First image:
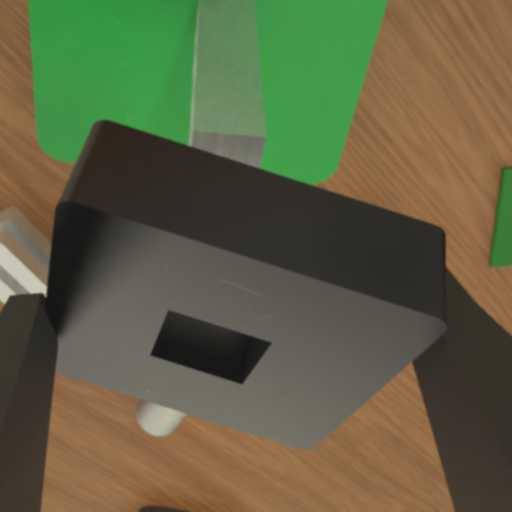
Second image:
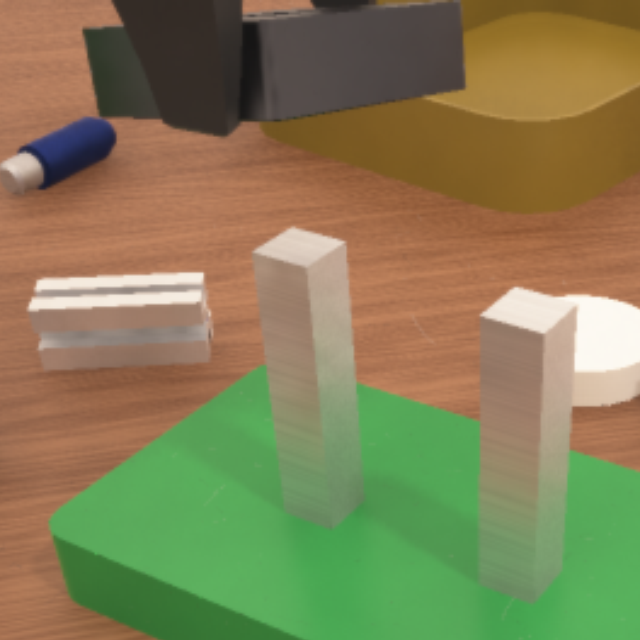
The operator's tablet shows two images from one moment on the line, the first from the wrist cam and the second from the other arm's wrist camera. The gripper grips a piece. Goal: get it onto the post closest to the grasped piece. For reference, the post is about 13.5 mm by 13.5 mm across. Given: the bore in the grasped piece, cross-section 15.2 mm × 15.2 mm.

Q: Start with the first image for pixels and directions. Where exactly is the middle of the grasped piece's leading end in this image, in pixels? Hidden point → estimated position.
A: (226, 268)
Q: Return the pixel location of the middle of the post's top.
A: (225, 163)
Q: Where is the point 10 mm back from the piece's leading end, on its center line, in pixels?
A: (213, 321)
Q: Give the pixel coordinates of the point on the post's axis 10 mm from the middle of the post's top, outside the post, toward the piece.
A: (225, 196)
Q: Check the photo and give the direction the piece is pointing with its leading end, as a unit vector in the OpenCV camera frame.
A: [0.23, -0.75, 0.62]
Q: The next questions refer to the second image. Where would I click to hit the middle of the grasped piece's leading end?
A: (284, 103)
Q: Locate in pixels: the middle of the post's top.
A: (299, 246)
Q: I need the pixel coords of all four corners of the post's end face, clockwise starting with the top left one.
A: (251, 251), (291, 227), (345, 241), (306, 267)
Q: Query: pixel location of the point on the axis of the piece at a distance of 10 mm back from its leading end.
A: (276, 43)
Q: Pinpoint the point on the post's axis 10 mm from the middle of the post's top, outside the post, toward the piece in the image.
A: (294, 197)
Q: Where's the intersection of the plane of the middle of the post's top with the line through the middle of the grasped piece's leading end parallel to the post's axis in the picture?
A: (298, 246)
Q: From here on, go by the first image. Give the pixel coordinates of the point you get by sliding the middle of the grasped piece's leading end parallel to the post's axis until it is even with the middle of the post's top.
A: (225, 163)
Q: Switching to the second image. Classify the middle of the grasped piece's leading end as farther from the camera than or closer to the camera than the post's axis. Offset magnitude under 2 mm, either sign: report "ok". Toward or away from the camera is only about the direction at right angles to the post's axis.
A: ok
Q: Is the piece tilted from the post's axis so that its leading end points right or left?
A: right
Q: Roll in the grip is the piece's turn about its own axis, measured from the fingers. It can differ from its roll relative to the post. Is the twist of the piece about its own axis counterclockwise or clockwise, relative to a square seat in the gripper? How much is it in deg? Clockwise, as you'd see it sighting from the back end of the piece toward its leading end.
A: clockwise, 18°
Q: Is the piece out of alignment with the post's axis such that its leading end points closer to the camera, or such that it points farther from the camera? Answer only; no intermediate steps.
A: closer
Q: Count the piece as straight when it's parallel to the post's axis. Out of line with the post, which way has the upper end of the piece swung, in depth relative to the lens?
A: Away from the lens
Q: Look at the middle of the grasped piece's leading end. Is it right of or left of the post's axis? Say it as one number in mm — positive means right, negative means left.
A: 0
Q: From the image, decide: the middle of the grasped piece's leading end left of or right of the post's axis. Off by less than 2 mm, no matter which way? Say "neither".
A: neither
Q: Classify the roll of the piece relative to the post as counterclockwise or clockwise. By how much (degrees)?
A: clockwise, 8°
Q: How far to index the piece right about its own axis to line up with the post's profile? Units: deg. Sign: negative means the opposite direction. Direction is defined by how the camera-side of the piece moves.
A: +8
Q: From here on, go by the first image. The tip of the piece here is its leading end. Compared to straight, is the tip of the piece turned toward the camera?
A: Yes
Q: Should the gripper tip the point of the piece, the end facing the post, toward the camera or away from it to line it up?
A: Away from it
